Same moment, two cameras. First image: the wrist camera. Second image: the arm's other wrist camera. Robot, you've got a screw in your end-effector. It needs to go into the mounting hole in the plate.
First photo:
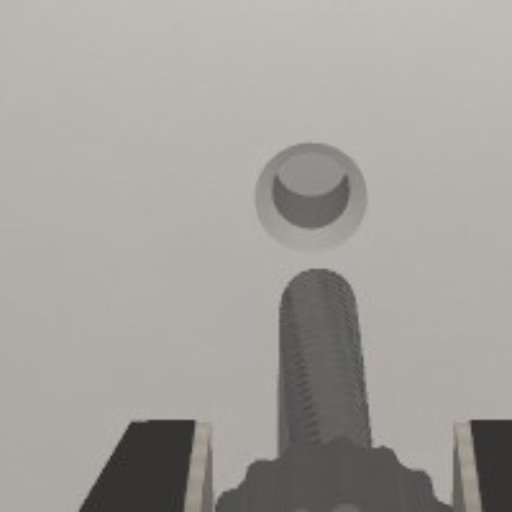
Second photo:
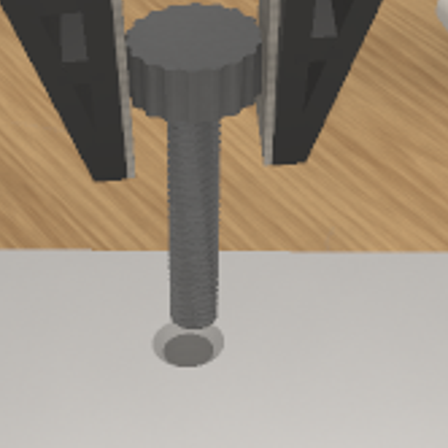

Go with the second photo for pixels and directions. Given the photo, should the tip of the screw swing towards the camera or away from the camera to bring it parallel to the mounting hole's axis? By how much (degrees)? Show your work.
If it were straight, the screw would be seen about 49° from end-on
It's seen about 52° from end-on
Its tail end leans 52 - 49 = 3° away from the camera, so its tip points towards the camera
So: away, 3 degrees
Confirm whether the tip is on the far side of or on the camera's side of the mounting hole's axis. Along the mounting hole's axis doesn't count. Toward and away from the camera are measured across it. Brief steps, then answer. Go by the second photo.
The second photo: tip at (193, 315), mounting hole at (188, 342)
The first photo: tip at (318, 304), mounting hole at (311, 197)
Let g be the gap along the axis, d the offset away from the second photo's camera, and s the offset to the right in the second photo
s ≈ 0.8 mm
In the second photo it looks 3.2 mm out along the axis: 0.75 g + 0.66 d = 3.2
In the first photo it looks 7.7 mm out along the axis: 0.4 g - 0.91 d + 0.04 s = 7.7
Solving: g = 8.4 mm, d = -4.7 mm
So: camera's side
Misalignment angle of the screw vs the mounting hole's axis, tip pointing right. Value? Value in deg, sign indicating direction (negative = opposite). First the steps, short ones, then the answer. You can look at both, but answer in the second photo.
Tip at (193, 315)
30 mm back along its center line: (193, 87)
If it were straight, that would be at (189, 94)
The difference has a component of 4.6 px right
At about 9.48 px/mm, that's 4.6 / 9.48 = 0.5 mm
Its tail end leans asin(0.5 / 30) = 1° that way, so its tip points left
So: -1
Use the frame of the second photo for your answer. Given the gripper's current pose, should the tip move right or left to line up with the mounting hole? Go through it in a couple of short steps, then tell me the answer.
Tip at (193, 315), mounting hole at (188, 342)
Gap along the axis ≈ 8.5 mm
Pushed straight in, it lands at (194, 366)
Its miss has a component of 6.1 px right
Scale that way ≈ 7.69 px/mm
Offset = 6.1 / 7.69 = 0.8 mm
So: left
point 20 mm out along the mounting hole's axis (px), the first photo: (310, 324)
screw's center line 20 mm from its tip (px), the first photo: (325, 459)
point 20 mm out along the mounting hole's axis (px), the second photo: (184, 214)
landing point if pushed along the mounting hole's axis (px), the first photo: (317, 252)
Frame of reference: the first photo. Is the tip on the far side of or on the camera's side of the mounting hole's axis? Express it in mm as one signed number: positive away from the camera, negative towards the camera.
4.7
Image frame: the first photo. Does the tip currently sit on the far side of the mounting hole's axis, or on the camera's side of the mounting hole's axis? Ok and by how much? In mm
far side, 4.7 mm
